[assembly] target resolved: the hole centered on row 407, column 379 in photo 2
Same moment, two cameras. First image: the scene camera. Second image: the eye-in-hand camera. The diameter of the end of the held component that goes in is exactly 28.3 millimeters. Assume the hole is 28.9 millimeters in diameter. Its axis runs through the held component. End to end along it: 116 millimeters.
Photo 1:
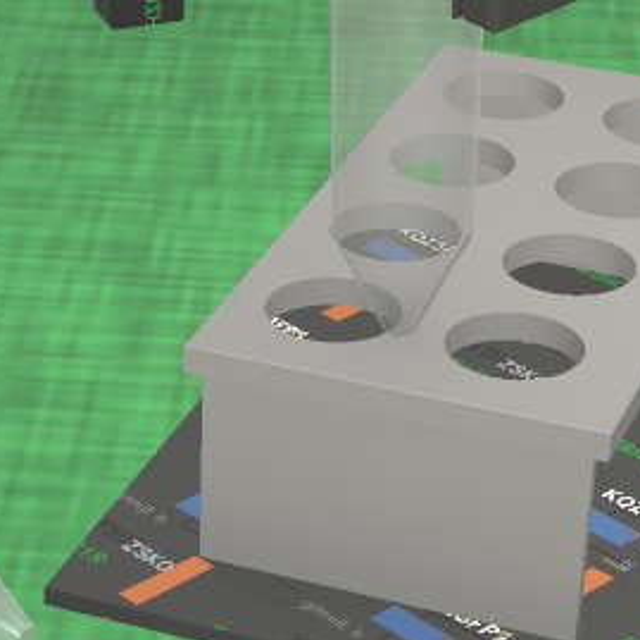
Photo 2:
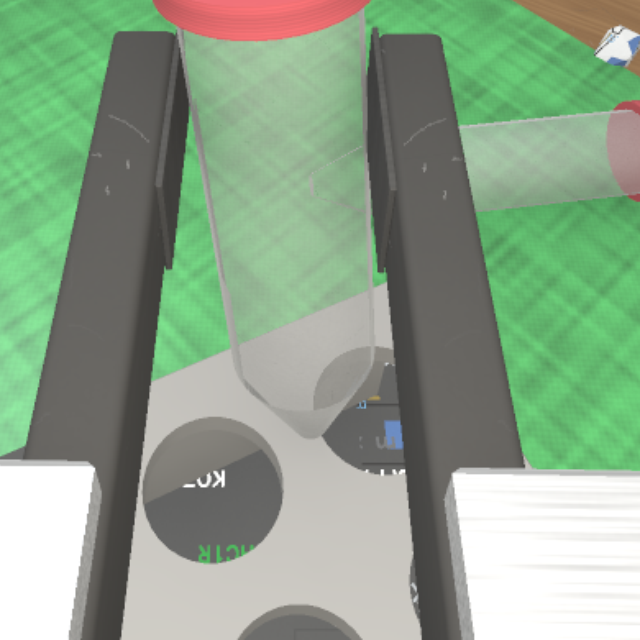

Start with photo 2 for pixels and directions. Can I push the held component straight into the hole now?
Not yet. Swing the held component's tail end 9 deg right and 7 deg to the near side, pivoting on its tip. Shift the held component 13.6 mm right and 8.0 mm to the far side. Then guide it straight in.
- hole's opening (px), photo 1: (333, 309)
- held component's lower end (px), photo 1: (399, 325)
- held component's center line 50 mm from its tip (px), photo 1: (405, 124)
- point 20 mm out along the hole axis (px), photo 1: (337, 222)
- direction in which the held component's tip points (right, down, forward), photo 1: [0.04, 0.69, 0.72]
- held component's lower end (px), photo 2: (310, 424)
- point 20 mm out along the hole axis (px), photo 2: (390, 362)
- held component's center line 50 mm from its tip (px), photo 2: (294, 262)
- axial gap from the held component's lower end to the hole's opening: 0.8 mm
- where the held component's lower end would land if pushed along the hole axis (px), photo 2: (310, 425)
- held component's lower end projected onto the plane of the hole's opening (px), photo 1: (399, 329)
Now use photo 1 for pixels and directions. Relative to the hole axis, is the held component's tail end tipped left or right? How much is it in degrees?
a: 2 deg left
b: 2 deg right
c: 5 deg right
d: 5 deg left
a
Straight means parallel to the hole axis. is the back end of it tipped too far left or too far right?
left
